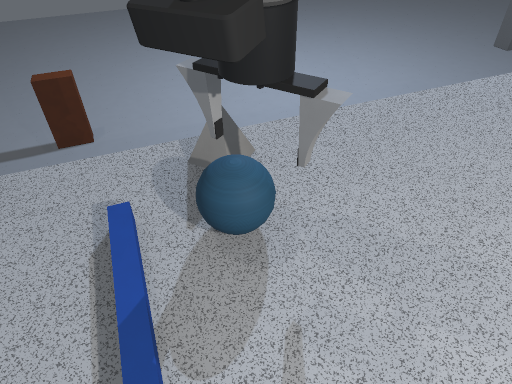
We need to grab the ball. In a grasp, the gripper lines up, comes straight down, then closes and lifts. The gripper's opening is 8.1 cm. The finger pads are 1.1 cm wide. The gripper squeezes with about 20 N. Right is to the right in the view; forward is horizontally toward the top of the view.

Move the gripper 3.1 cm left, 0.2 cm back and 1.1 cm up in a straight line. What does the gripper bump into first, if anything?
Nothing
